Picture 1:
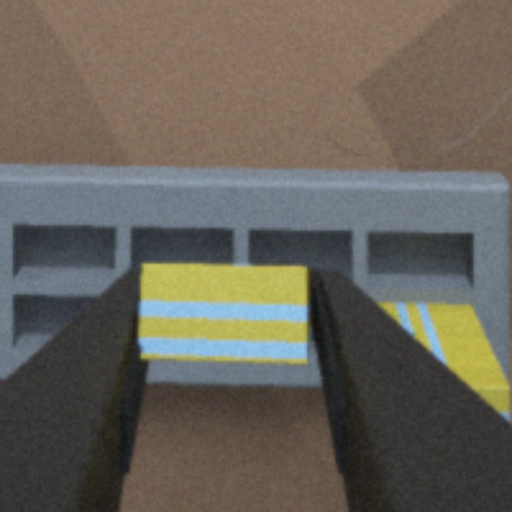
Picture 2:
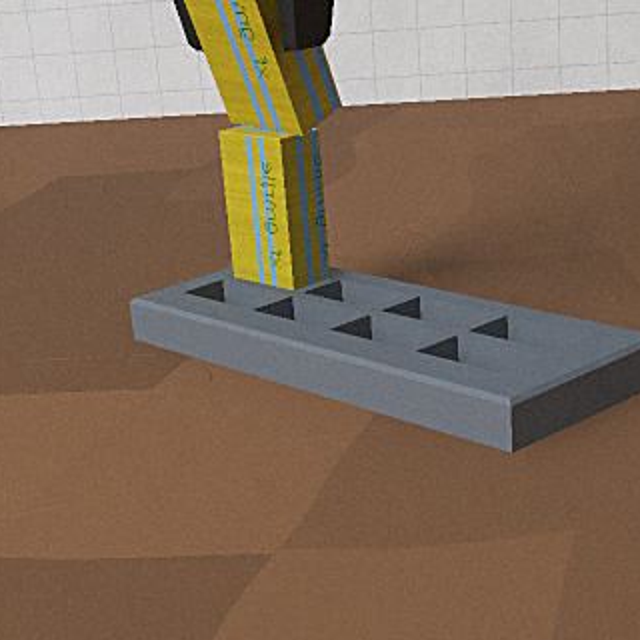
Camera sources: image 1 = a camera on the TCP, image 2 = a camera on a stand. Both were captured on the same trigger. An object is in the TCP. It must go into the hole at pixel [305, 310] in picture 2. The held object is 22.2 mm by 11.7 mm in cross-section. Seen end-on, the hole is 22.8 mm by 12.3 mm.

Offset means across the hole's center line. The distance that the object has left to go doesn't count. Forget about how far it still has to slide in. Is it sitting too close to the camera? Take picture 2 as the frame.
Yes

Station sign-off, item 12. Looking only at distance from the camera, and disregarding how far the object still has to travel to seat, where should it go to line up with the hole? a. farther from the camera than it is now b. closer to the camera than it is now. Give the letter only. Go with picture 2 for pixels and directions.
a

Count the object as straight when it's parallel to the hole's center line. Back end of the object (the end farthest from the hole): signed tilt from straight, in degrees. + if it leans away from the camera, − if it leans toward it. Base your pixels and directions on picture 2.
-16°

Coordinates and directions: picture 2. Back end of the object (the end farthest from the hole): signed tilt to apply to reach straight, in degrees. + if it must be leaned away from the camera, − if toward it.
16°

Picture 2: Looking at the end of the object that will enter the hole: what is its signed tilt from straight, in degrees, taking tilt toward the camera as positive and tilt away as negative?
-16°

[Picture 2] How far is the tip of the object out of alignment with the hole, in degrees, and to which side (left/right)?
13 degrees, right

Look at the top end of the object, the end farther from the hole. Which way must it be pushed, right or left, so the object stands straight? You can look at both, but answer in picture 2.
Right

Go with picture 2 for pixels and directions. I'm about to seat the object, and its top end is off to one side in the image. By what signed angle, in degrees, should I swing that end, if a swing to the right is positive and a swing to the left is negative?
13°
